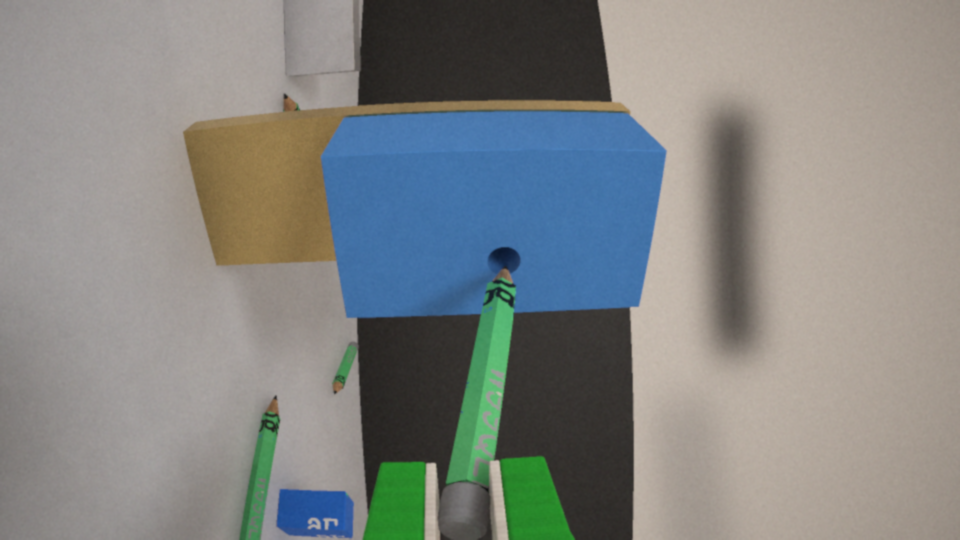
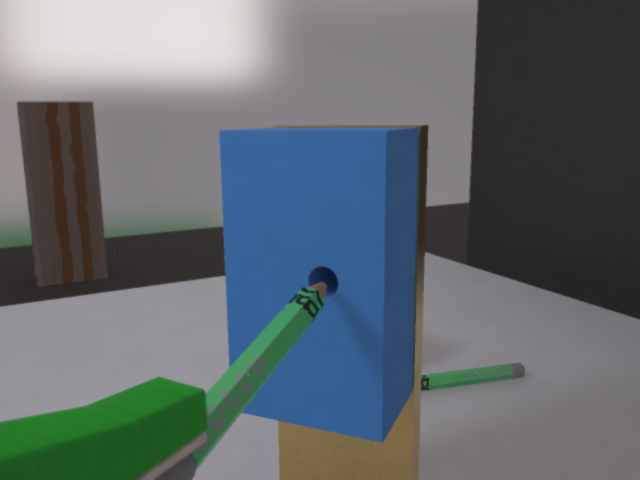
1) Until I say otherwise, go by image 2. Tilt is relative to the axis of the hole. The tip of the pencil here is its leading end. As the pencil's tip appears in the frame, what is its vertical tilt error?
Tip tilted up

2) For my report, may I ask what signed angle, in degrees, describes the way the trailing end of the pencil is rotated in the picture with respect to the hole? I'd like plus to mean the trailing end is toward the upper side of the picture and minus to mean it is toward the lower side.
-11°

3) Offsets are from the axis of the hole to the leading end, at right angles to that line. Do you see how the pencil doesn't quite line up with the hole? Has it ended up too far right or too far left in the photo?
It's ended up too far right.

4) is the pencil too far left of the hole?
no

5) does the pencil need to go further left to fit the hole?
yes
